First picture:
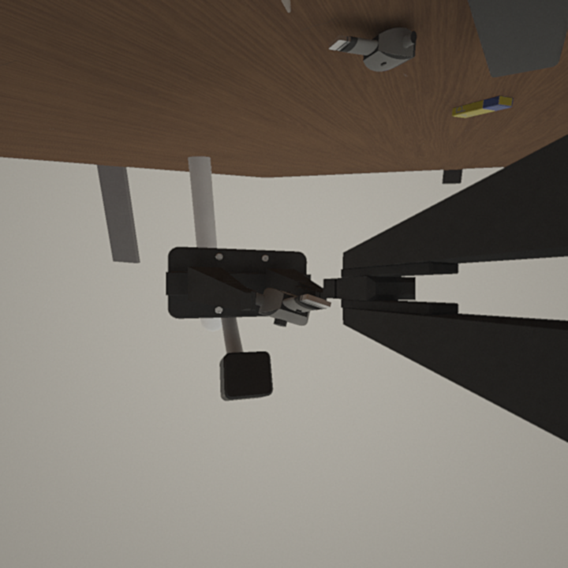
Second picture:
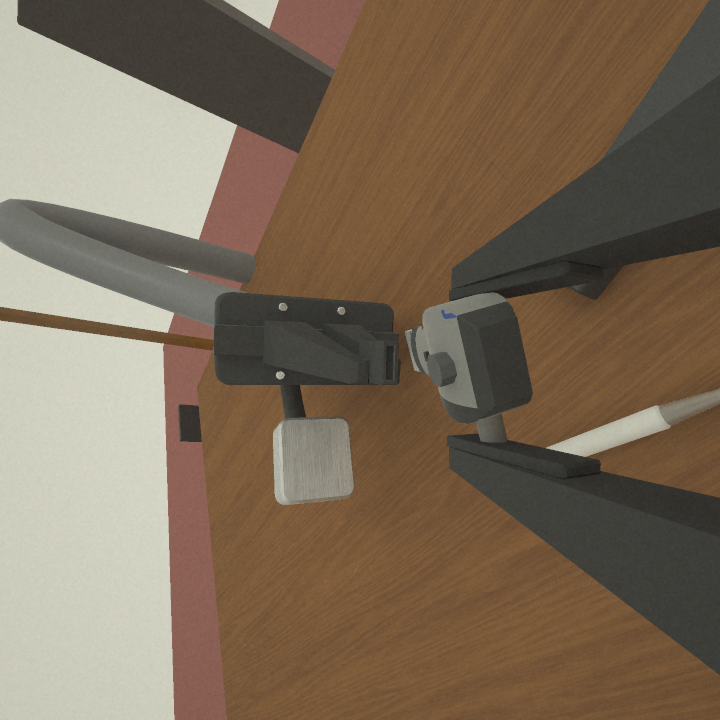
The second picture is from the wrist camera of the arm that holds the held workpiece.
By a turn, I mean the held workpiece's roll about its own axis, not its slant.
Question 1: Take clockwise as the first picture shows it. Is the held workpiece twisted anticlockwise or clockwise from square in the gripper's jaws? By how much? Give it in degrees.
clockwise, 17.0°
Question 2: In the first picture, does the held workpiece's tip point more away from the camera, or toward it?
toward
